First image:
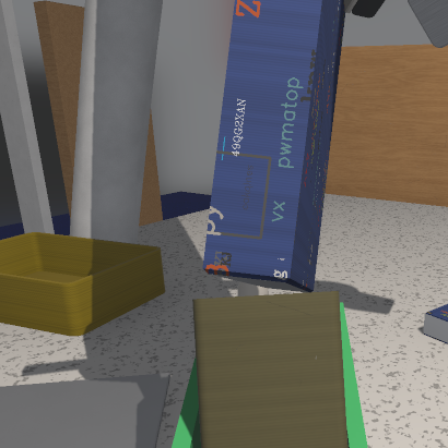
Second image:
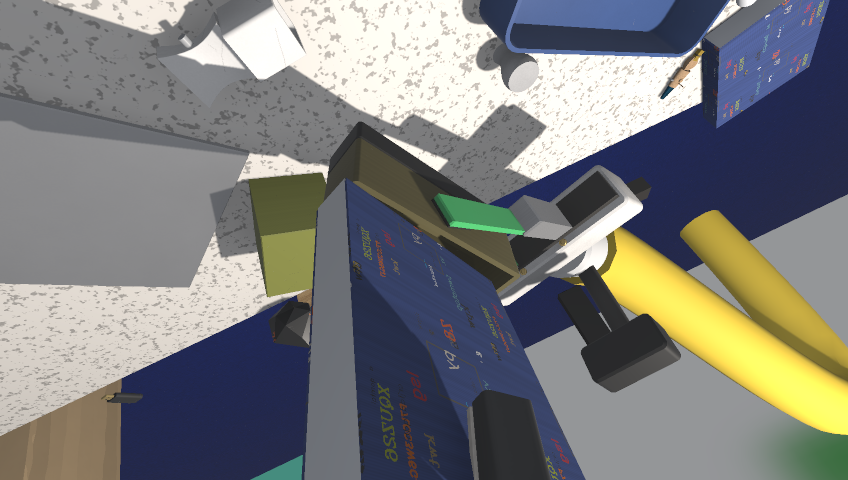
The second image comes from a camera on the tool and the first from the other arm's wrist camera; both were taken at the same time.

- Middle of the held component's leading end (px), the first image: (273, 285)
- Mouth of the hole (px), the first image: (274, 295)
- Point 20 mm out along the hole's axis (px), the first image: (270, 221)
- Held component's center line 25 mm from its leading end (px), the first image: (283, 199)
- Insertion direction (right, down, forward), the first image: [0.06, 1.00, 0.00]
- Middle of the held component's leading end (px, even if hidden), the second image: (412, 248)
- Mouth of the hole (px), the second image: (428, 251)
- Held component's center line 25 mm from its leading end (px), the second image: (422, 286)
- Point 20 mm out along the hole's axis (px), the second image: (432, 286)
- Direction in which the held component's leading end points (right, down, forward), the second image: [-0.18, -0.56, 0.81]
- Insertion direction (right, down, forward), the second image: [-0.08, -0.68, 0.73]
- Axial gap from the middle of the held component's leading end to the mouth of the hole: 2.7 mm
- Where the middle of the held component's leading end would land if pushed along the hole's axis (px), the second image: (412, 244)
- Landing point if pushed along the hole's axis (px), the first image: (273, 295)
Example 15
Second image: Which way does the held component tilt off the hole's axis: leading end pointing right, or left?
Left
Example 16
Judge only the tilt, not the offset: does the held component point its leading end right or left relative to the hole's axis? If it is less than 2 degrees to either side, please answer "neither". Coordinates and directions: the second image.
Left
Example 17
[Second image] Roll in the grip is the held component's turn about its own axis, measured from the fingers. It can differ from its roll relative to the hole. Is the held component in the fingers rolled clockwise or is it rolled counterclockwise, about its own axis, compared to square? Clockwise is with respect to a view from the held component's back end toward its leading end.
Clockwise
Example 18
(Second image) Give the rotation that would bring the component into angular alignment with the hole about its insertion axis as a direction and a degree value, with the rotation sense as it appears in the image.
anticlockwise 6 deg
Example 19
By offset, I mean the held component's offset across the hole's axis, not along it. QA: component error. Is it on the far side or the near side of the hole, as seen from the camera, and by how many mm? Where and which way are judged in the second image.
Near side, 5.6 mm
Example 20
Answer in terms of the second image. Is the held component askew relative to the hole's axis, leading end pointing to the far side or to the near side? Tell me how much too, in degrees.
8 degrees to the far side
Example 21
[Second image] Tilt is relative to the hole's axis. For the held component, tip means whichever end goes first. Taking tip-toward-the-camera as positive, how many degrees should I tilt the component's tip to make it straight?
8 degrees
